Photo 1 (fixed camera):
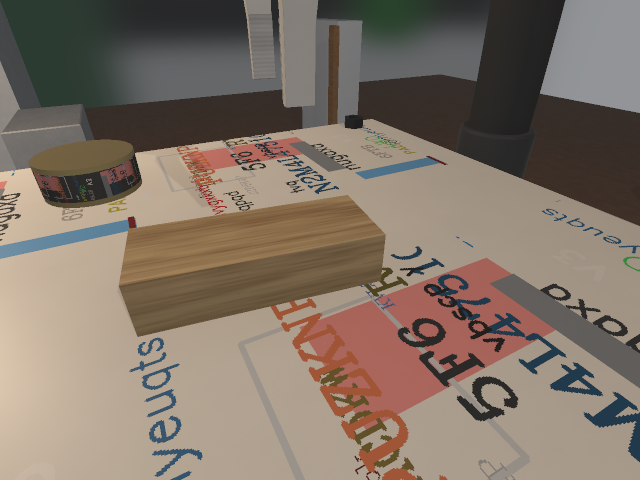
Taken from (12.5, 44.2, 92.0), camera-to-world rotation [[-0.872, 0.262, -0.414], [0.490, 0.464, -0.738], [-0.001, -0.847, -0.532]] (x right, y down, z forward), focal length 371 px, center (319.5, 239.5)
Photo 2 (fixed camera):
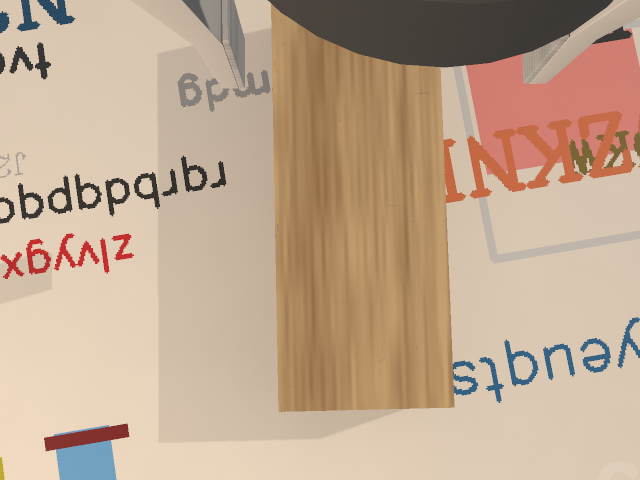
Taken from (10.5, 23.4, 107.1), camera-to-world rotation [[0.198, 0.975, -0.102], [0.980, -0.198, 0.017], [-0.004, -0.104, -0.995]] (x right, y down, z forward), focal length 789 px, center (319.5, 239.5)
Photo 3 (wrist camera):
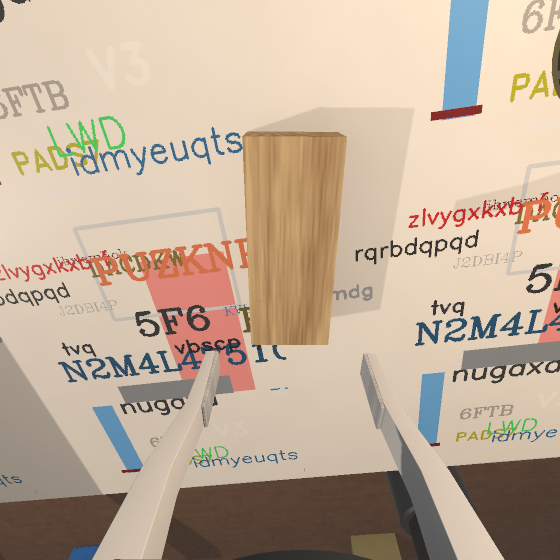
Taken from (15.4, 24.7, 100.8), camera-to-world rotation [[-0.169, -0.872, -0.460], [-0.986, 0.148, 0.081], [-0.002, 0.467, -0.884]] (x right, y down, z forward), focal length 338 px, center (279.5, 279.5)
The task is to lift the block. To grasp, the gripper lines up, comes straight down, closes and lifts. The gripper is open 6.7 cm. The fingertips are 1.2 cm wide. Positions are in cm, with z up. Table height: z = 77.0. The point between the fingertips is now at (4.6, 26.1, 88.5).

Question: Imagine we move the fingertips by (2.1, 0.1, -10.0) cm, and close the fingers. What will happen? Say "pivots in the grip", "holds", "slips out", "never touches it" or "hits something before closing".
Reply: hits something before closing

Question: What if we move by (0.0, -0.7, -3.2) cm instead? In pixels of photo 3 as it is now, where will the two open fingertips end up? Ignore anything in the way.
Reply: (241, 320) and (361, 321)

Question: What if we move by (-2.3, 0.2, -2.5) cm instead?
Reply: (233, 362) and (350, 364)

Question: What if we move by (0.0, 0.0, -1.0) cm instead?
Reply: (222, 348) and (357, 350)
